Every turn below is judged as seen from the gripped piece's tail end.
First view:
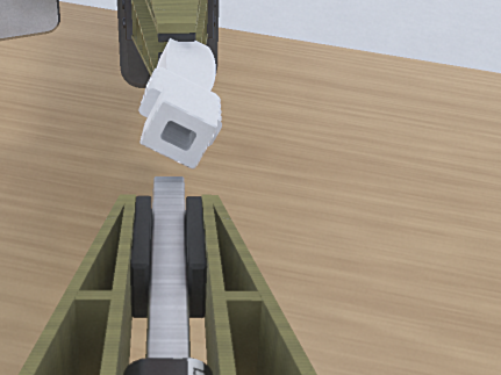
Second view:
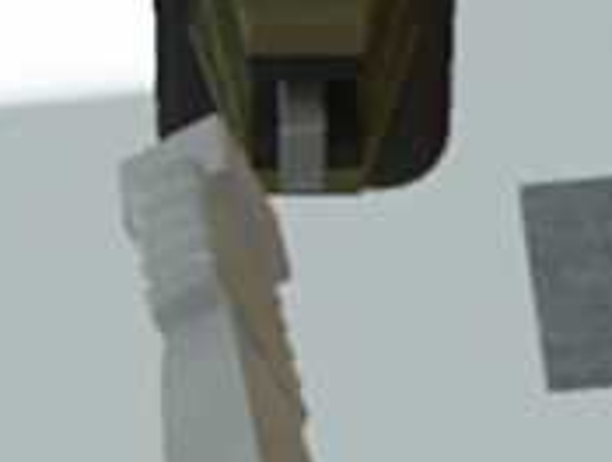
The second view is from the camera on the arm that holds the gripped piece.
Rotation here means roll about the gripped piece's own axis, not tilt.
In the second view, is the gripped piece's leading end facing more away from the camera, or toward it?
Away

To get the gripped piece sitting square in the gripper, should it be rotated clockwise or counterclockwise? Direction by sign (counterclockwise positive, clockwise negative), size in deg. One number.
-27
